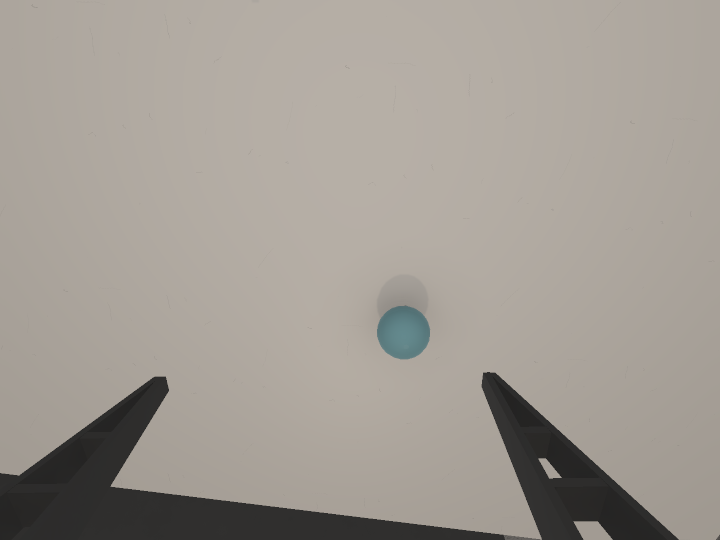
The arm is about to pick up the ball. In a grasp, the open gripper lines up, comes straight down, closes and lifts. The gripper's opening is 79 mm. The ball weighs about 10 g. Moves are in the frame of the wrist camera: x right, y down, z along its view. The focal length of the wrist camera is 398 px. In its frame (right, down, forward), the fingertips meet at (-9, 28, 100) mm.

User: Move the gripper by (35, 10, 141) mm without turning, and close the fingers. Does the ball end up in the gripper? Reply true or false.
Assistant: true

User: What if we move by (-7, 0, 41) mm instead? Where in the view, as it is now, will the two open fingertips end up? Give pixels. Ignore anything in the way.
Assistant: (203, 350) and (425, 347)

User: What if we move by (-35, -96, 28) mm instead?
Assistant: (101, 60) and (345, 56)

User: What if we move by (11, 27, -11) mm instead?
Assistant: (193, 519) and (548, 515)

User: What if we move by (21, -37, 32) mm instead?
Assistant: (276, 245) and (514, 242)

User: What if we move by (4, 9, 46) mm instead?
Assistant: (239, 372) and (455, 369)

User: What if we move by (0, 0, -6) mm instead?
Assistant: (155, 390) and (489, 386)

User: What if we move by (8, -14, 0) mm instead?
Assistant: (199, 326) and (514, 322)

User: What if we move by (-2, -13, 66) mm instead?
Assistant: (238, 307) and (428, 305)
